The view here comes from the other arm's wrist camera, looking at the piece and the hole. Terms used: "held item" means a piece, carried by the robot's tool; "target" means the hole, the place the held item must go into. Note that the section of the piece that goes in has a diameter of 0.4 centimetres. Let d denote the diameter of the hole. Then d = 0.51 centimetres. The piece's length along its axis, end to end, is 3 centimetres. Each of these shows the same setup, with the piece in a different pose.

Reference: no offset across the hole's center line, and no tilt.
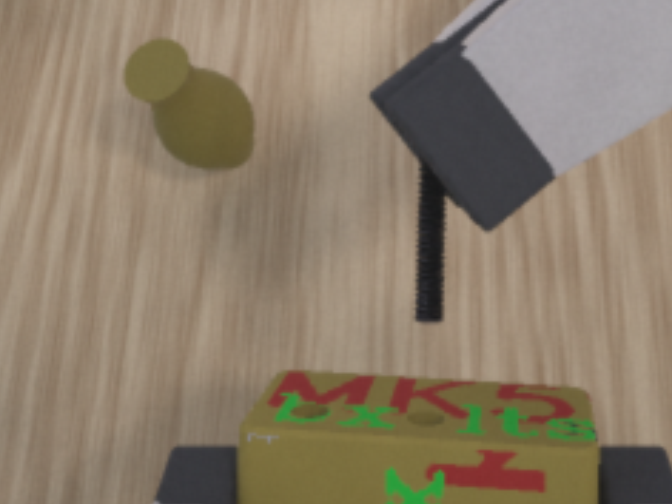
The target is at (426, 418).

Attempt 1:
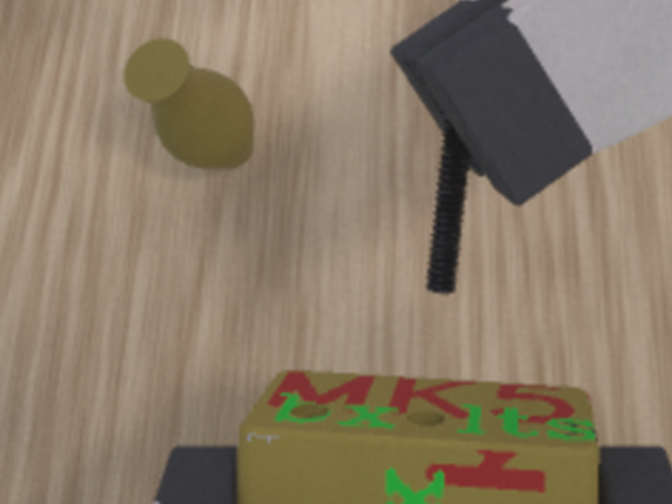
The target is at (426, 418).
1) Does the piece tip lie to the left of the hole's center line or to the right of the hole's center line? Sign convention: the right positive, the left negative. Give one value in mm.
1
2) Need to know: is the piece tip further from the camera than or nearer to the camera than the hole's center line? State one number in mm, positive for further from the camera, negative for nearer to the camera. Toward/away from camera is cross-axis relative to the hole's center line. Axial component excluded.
-6
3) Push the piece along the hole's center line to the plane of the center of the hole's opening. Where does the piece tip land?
(436, 436)

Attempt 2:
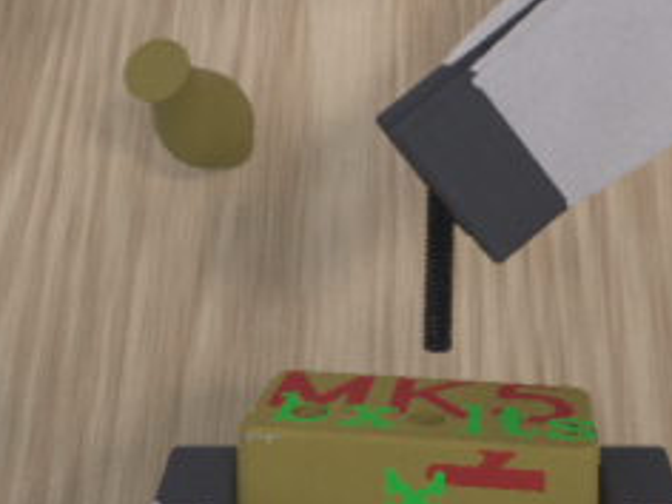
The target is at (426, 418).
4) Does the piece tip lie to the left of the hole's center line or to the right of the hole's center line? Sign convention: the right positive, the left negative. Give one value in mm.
1
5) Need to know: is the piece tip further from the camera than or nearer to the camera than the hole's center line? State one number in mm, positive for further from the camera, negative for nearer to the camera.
-3
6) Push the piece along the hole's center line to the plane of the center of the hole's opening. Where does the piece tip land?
(435, 426)

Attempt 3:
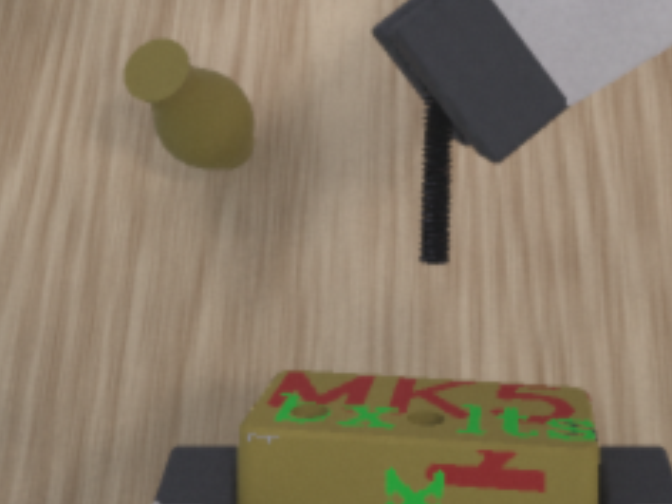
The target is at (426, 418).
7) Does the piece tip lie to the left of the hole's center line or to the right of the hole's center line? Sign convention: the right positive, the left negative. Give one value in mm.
1
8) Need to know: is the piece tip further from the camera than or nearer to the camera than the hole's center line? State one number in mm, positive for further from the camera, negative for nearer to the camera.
-7
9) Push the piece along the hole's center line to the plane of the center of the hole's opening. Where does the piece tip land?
(429, 437)
